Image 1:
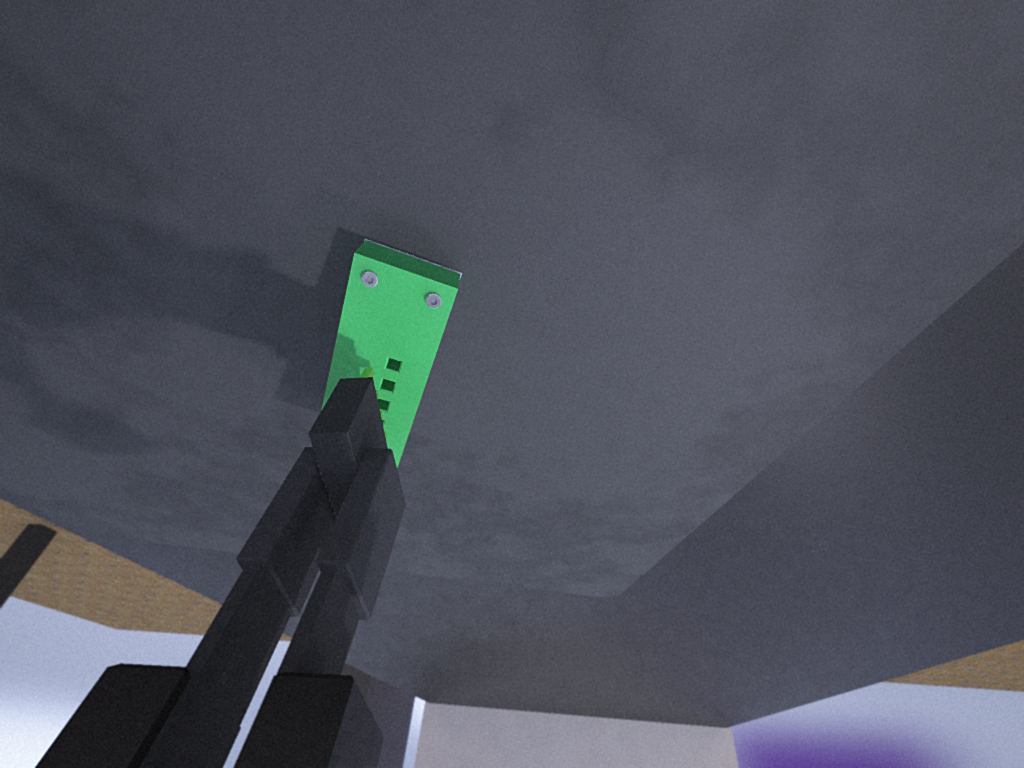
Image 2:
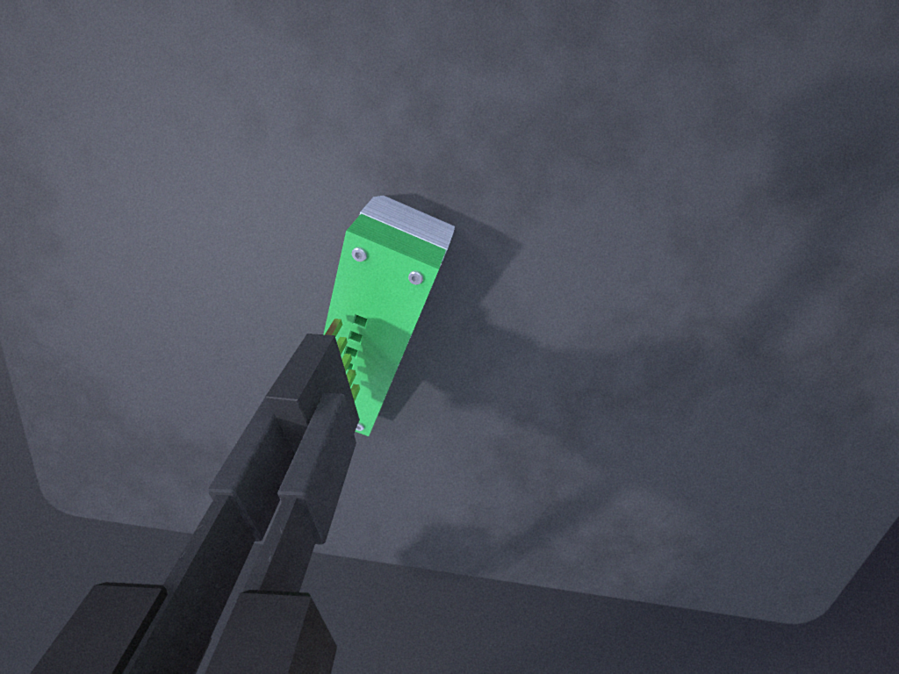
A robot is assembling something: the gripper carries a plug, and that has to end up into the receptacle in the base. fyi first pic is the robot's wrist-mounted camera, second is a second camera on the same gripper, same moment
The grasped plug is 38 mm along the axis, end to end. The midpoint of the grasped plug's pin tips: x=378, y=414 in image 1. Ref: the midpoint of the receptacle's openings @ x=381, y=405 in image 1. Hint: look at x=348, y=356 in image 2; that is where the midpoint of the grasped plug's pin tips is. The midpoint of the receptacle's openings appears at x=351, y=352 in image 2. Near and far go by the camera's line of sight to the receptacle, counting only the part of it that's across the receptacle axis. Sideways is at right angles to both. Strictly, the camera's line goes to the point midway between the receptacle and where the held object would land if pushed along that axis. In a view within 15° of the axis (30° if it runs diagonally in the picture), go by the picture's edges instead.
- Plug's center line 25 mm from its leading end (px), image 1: x=359, y=465
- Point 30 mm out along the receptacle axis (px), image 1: x=359, y=468
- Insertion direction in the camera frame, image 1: [-0.04, -0.53, 0.85]
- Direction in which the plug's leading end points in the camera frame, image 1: [-0.04, -0.50, 0.87]
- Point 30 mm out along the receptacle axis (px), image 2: x=317, y=415
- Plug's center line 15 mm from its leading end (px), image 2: x=332, y=387
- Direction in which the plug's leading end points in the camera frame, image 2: [0.16, -0.64, 0.75]
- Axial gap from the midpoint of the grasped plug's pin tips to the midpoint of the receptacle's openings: 3.4 mm
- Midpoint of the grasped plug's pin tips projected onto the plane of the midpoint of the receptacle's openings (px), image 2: x=351, y=350
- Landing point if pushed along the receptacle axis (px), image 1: x=381, y=408
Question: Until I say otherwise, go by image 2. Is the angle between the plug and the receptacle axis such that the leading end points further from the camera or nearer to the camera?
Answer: Nearer
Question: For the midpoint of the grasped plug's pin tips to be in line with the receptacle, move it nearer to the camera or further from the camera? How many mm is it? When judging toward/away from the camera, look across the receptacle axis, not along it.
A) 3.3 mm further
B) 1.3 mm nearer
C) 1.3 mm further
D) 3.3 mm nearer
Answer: C
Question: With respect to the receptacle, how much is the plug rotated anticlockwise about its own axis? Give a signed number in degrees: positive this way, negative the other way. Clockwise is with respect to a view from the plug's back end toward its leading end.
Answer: +22.9
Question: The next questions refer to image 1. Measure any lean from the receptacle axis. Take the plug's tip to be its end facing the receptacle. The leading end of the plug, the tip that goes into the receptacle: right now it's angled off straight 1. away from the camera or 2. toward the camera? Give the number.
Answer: 1
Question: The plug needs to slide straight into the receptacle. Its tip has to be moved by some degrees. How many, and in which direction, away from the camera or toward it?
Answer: 1.6 degrees, toward the camera.
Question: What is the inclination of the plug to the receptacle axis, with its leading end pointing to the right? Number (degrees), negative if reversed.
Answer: +0.8
